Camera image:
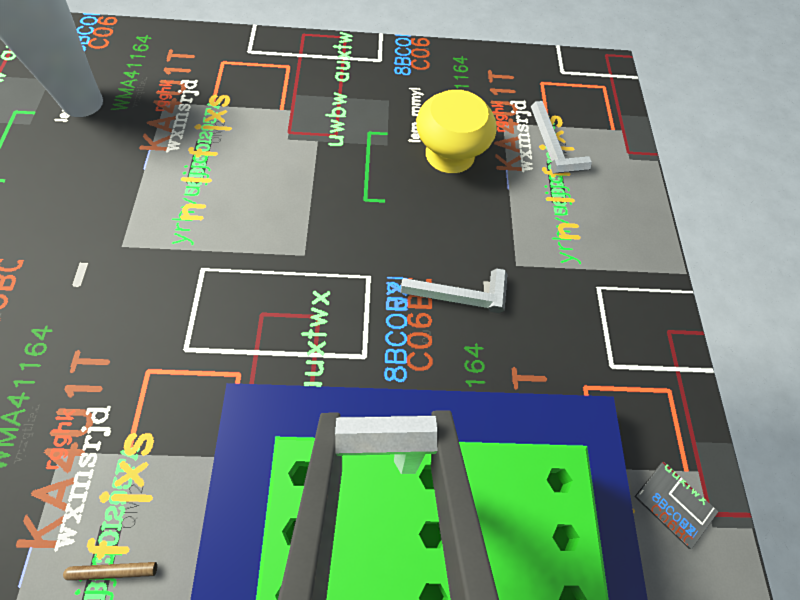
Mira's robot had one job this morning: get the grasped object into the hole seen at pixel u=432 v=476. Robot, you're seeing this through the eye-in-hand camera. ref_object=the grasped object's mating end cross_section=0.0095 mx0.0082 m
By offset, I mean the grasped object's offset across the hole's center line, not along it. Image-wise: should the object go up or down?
Down
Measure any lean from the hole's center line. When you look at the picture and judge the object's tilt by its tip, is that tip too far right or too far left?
The tip is too far right.
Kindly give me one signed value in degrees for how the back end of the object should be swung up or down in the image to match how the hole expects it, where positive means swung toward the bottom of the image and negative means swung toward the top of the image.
-3°
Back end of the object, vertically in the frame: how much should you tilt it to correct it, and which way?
3°, up
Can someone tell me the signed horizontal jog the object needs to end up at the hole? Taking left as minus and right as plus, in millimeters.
+11.1 mm
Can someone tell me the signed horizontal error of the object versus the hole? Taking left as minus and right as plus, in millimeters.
-11.1 mm
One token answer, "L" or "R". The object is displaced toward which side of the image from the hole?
L
